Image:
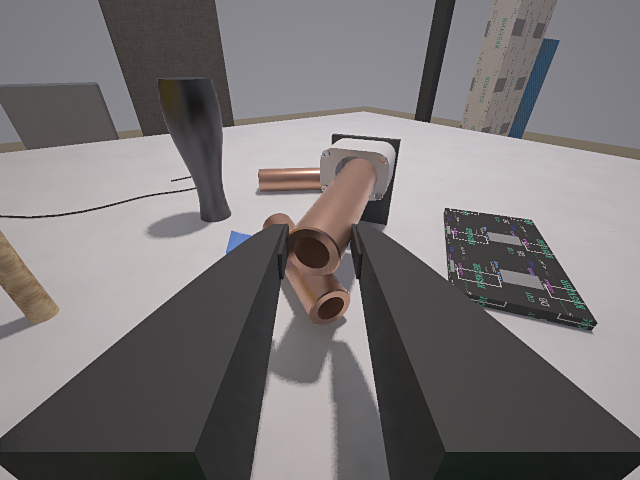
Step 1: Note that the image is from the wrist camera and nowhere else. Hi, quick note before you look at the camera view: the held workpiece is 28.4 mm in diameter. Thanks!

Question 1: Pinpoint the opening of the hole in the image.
[352, 174]

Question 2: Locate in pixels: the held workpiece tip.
[359, 176]

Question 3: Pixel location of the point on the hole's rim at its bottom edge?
[351, 191]

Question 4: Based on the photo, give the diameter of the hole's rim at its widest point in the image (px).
36 px

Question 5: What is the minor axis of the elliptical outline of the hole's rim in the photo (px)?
34 px

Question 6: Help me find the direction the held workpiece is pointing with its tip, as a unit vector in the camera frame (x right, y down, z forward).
[0.33, -0.52, 0.79]

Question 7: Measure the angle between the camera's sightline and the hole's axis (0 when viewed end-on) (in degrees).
23 deg

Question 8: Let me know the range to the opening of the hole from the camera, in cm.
23.5 cm

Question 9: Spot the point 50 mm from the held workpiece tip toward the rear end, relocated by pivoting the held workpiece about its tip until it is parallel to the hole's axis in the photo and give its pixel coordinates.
[341, 201]

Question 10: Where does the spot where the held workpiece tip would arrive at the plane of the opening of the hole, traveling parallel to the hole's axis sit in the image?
[362, 172]

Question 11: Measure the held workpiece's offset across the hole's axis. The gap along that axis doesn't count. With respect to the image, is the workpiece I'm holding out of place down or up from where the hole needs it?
up

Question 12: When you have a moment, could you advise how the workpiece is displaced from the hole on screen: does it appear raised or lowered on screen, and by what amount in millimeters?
Raised, 3.0 mm

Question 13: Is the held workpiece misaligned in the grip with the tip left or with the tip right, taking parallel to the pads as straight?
Right
